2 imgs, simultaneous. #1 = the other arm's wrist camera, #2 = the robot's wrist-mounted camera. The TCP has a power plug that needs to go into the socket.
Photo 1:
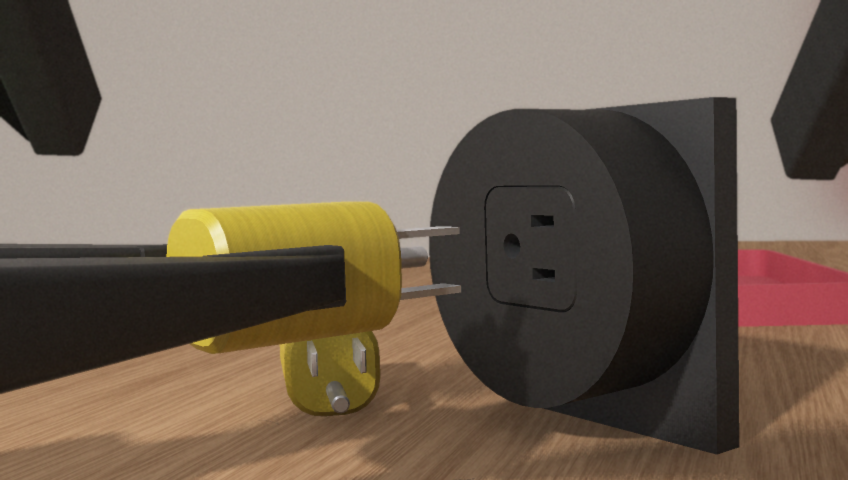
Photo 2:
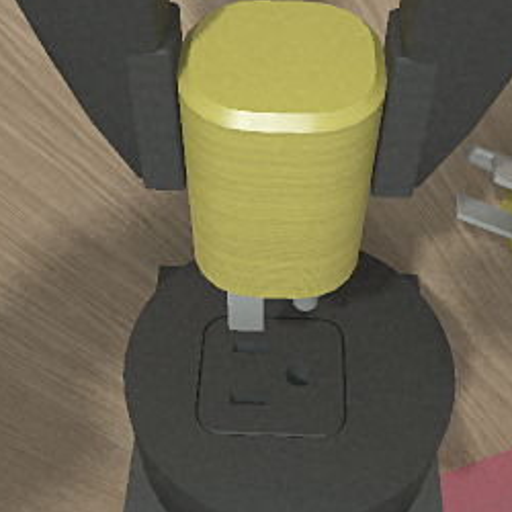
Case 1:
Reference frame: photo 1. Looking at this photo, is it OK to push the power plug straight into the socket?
Yes. It's lined up and straight, so slide it straight in.
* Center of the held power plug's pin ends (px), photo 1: (438, 257)
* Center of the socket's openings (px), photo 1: (528, 247)
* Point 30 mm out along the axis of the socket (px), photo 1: (428, 257)
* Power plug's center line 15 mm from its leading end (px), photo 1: (382, 263)
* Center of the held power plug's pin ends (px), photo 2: (274, 300)
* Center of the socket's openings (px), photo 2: (272, 373)
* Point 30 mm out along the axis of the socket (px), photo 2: (274, 293)
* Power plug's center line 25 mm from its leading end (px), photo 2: (277, 215)
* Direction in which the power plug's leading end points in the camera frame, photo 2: [-0.01, 0.61, 0.79]
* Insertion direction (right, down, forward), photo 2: [-0.01, 0.62, 0.79]
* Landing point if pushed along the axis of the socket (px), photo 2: (272, 371)
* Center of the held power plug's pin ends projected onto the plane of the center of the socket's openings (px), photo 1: (528, 248)
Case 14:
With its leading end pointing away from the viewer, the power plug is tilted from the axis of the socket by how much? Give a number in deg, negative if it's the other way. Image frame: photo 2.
0
